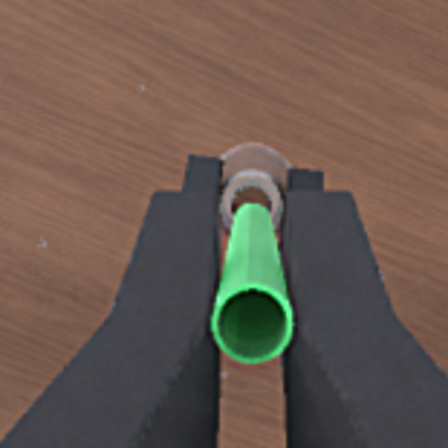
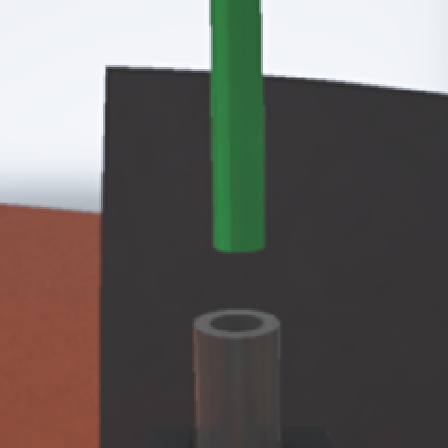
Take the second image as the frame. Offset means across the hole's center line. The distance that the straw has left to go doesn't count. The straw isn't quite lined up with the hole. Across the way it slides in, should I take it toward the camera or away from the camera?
away
